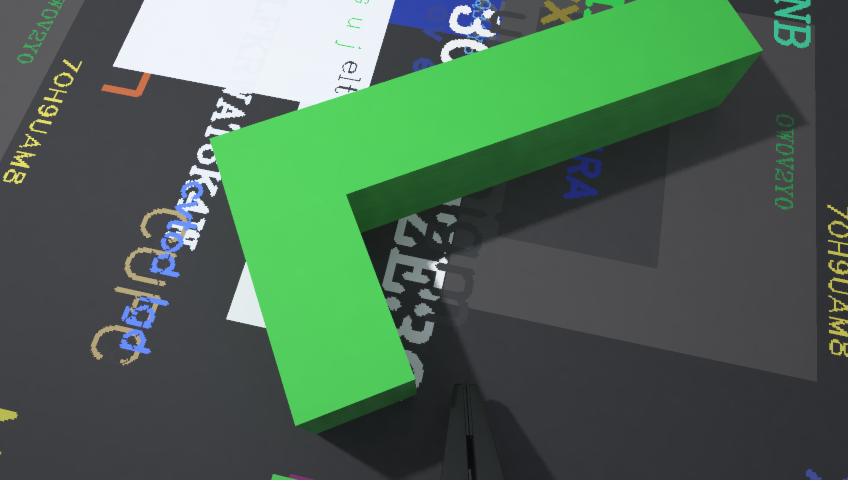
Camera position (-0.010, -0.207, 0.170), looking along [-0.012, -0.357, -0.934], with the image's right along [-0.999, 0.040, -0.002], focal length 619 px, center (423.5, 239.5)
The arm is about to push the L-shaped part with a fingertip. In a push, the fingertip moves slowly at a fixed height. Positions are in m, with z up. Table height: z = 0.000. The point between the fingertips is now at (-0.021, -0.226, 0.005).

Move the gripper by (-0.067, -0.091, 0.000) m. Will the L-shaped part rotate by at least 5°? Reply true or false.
true

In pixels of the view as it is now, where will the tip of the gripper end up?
(659, 91)

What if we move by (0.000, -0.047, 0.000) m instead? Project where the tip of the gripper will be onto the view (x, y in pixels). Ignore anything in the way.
(454, 228)
